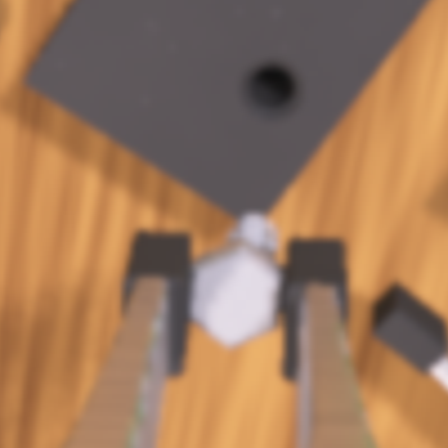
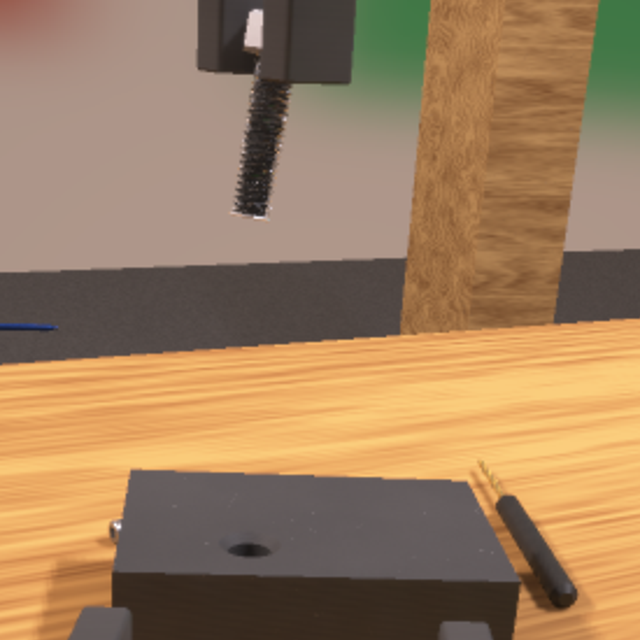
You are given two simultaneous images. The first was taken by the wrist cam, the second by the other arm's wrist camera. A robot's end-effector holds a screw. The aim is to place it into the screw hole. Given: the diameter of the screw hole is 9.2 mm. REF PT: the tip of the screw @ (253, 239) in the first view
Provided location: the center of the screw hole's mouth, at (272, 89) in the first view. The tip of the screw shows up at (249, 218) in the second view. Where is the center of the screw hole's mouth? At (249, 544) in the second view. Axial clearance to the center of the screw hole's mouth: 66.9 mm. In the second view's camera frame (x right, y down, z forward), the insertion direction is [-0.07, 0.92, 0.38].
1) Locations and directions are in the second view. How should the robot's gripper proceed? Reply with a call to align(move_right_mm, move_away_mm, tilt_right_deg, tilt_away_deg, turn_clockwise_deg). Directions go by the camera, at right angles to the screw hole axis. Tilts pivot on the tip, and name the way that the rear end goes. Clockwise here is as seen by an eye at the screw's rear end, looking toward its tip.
align(3.1, -0.3, -7, -9, 0)
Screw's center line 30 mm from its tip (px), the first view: (238, 288)
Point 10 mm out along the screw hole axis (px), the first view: (271, 106)
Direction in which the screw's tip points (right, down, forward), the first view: [0.05, -0.14, 0.99]
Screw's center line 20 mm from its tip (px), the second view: (268, 108)
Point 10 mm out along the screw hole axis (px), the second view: (252, 500)
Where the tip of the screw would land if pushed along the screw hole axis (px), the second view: (235, 543)
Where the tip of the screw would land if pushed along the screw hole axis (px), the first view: (262, 100)
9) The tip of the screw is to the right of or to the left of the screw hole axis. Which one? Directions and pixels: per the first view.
Left
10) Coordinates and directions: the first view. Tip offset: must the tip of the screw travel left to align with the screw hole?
No
